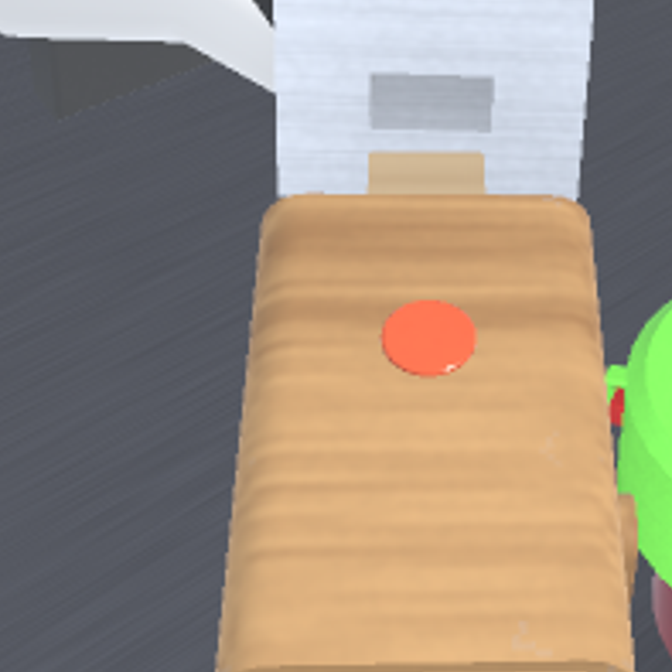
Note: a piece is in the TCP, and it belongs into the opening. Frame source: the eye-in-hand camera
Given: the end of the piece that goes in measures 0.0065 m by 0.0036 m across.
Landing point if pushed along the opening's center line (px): [427, 137]
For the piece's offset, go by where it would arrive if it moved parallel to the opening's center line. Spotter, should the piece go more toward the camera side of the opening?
Yes
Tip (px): [425, 174]
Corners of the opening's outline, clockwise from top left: [370, 72], [493, 77], [490, 132], [369, 128]
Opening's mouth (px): [431, 103]
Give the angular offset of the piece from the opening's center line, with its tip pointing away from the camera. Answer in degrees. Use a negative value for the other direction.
-1
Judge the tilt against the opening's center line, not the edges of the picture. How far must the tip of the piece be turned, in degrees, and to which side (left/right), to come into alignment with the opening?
2 degrees, right
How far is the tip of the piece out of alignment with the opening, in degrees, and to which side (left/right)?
2 degrees, left
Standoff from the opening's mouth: 3 mm
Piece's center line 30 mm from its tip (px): [425, 651]
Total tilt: 3°
